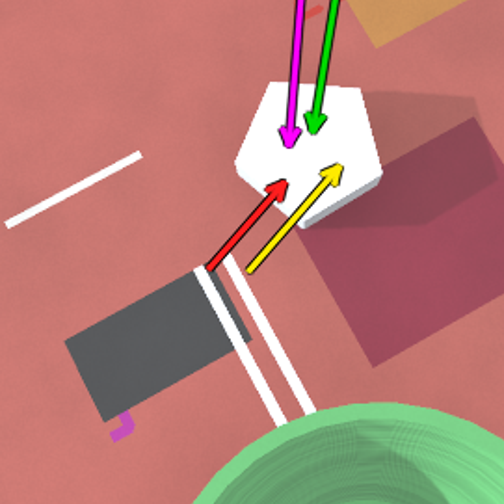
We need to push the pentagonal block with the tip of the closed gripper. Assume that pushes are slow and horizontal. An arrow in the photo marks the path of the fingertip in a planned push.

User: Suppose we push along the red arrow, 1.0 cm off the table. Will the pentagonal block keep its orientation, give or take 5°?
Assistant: Yes
